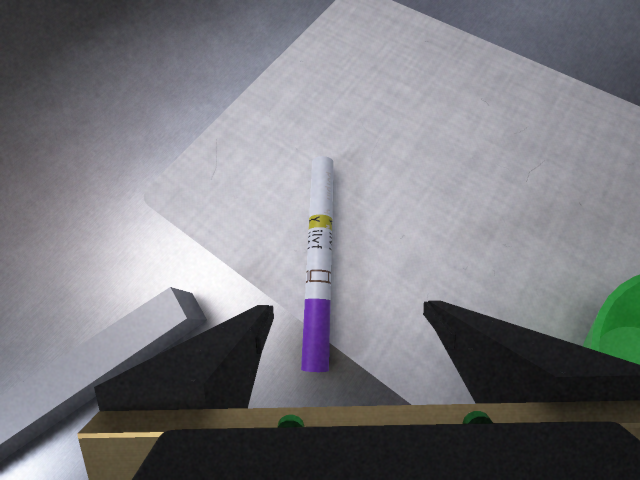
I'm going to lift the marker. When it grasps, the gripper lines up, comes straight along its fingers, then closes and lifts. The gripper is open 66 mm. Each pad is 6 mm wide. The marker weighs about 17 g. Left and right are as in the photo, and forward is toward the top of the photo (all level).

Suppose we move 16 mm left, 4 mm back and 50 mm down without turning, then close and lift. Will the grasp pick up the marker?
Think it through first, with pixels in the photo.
Open fingertips: (262, 322) and (370, 320)
Their height above the table: 8 mm
Way in: clear.
The fingers overlap it by 11 mm from their tips.
Width at the pads: 16 mm
Once gripped, the pads press on it about 5° from head-on.
Weight: about 17 g
Center of mass: (319, 254)
The pads can hold that.
Answer: Yes

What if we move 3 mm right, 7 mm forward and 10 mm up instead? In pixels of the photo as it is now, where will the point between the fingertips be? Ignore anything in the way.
(357, 291)
